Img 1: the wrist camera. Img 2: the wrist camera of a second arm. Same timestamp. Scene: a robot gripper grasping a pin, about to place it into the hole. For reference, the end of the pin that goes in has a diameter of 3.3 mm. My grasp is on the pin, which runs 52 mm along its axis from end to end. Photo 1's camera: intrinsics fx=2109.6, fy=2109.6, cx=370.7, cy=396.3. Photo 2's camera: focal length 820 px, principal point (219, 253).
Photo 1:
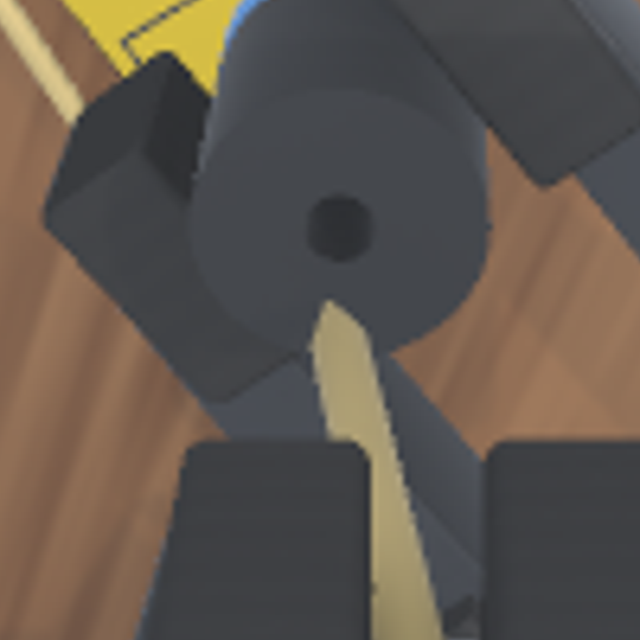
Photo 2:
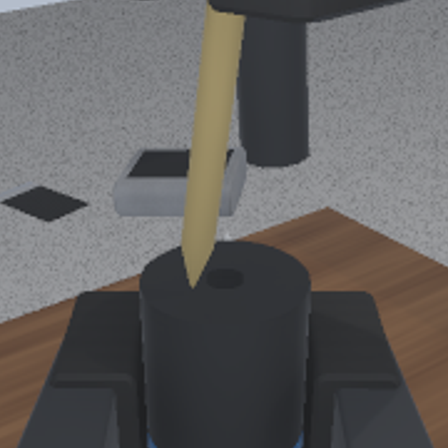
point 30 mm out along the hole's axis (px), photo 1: (318, 518)
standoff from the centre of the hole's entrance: 1 mm
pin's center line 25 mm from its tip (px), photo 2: (221, 48)
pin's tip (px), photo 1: (329, 303)
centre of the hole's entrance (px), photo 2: (224, 278)
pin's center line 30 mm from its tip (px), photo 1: (399, 604)
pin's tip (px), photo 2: (192, 285)
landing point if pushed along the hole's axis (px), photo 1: (330, 295)
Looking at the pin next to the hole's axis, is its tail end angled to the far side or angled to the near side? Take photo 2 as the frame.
near side
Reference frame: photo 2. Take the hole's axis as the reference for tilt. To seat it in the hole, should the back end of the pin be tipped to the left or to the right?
left
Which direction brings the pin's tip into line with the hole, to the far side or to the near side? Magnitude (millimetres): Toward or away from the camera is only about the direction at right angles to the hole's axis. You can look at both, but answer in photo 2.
far side, 3 mm
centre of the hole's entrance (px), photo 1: (339, 228)
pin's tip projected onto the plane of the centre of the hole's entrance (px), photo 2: (192, 294)
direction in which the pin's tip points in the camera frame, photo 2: [-0.11, 0.83, 0.55]
